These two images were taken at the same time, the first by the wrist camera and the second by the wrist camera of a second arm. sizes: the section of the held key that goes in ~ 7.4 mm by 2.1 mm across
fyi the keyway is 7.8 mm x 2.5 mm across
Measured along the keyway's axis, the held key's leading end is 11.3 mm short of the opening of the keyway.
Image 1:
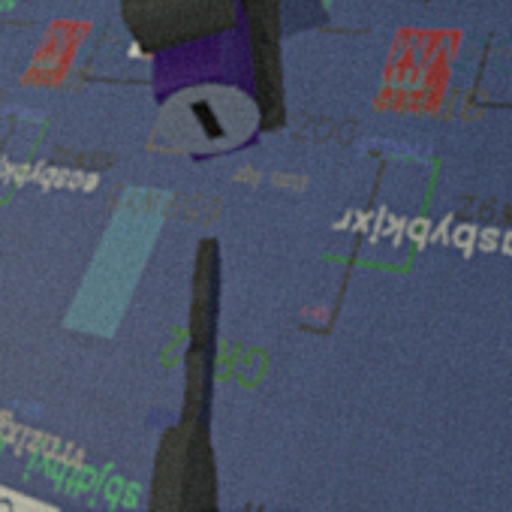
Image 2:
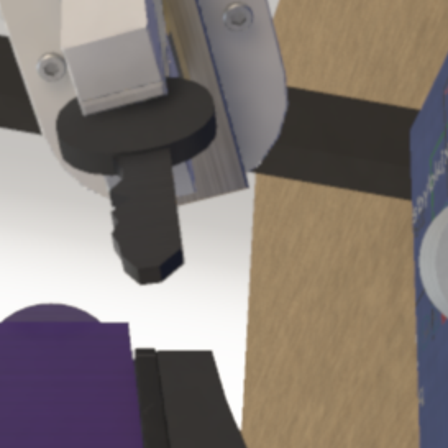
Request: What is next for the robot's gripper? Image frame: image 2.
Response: Swing the held key's tail end 7° away from the viewer, pivoting on its tip. Twist it 10° anticlockwise, as seen from its tail end. Move the held key 10.3 mm to the left and 3.2 mm away from the viewer. Then slide it straight in.
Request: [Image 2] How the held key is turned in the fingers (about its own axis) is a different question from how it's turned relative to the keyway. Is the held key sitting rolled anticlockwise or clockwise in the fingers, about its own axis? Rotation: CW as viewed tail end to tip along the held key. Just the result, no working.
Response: Anticlockwise
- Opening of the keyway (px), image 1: (207, 120)
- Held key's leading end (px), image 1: (210, 242)
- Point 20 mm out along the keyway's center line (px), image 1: (214, 250)
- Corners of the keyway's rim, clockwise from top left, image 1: (187, 104), (206, 98), (227, 135), (209, 140)
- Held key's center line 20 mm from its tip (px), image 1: (197, 395)
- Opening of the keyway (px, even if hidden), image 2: (50, 365)
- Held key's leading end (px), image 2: (149, 275)
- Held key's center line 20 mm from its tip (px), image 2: (141, 179)
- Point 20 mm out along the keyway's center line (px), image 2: (50, 274)
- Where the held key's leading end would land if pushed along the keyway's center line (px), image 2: (157, 328)
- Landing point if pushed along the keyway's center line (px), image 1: (206, 173)
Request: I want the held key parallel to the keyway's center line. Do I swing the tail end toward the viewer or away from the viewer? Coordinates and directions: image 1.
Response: Toward
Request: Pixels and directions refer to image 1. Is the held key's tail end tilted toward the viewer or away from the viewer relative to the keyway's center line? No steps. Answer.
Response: Away
